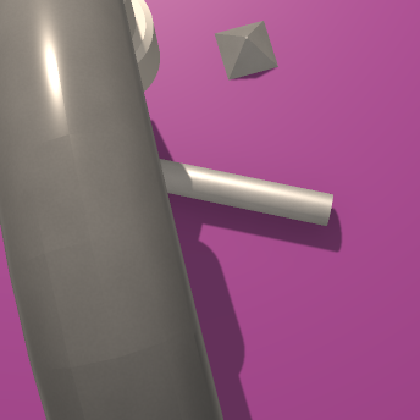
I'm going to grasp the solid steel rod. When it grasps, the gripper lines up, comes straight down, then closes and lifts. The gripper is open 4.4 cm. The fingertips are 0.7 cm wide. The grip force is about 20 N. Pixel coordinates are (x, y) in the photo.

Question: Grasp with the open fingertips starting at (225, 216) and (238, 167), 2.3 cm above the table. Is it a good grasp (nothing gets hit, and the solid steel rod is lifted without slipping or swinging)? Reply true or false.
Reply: false
